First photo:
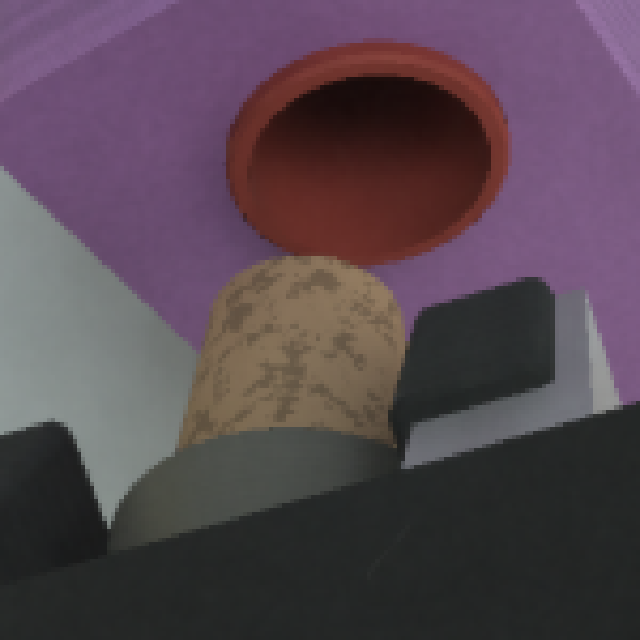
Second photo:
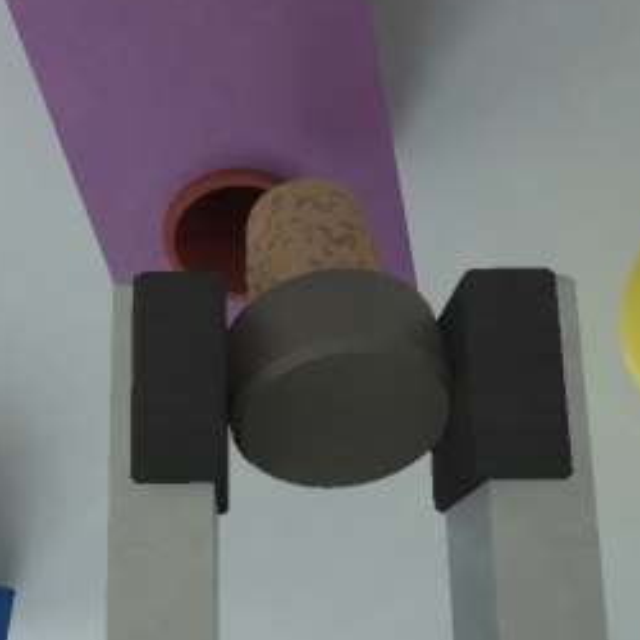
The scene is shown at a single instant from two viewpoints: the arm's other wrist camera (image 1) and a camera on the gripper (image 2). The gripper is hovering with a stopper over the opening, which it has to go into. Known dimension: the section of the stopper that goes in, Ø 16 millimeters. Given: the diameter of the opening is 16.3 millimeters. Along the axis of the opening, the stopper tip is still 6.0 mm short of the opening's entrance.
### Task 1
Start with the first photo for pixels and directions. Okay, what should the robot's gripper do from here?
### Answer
Swing the stopper's tail end 6.1° right and 4.4° farther from the camera, pivoting on its tip. Move the stopper 5.6 mm right and 8.2 mm closer to the camera. Then slide it straight in.
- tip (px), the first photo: (306, 328)
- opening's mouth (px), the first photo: (370, 169)
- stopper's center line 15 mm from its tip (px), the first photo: (298, 494)
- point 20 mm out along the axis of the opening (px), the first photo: (404, 394)
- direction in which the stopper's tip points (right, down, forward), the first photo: [-0.01, -0.67, 0.74]
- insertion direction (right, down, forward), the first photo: [-0.12, -0.72, 0.69]
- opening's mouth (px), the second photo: (240, 241)
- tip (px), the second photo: (304, 223)
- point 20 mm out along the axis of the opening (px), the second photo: (241, 347)
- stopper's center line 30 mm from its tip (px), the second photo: (345, 422)
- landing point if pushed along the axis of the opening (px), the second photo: (301, 195)
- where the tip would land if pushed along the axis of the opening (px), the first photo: (299, 265)
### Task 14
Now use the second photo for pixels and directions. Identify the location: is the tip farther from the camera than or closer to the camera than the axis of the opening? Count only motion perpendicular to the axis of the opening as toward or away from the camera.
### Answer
closer
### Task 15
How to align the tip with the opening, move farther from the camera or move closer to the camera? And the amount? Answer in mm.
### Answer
farther, 6.3 mm
